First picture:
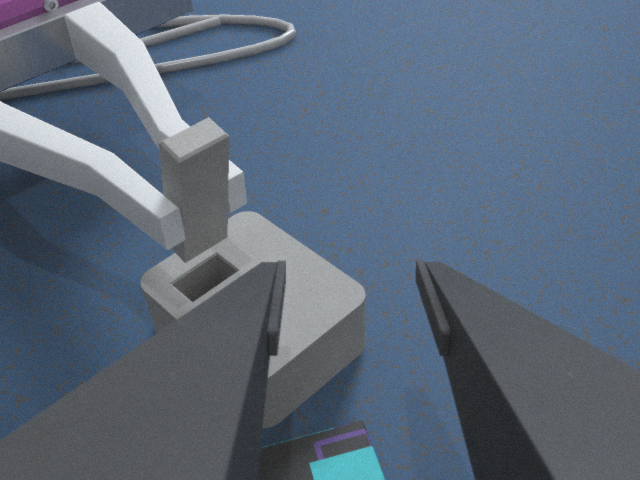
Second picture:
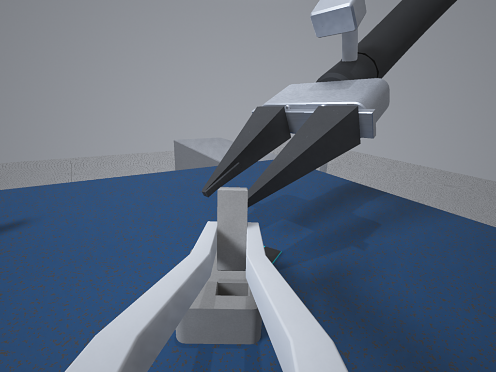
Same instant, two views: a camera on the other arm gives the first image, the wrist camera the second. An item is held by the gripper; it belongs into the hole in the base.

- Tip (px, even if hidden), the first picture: (197, 242)
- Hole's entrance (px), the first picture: (204, 276)
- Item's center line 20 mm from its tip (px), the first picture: (196, 193)
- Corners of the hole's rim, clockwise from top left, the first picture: (171, 283), (216, 253), (237, 270), (192, 301)
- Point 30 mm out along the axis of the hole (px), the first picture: (185, 195)
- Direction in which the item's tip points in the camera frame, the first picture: [-0.11, 0.60, 0.79]
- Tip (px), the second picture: (232, 268)
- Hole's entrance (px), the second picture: (232, 288)
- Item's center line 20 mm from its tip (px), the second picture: (232, 228)
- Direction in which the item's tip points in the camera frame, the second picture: [-0.02, 0.99, 0.10]
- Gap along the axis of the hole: 12.5 mm
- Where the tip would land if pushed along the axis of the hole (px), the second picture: (231, 289)
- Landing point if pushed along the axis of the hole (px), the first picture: (205, 274)
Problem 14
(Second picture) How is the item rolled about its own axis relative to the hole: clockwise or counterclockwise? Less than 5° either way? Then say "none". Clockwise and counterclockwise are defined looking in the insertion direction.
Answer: none
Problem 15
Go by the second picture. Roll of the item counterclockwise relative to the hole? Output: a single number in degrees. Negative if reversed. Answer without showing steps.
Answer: -2
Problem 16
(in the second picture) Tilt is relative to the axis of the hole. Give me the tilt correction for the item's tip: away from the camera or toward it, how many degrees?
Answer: Away from the camera, 13°
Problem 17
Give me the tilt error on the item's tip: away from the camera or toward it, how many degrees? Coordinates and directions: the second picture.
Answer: Toward the camera, 13°
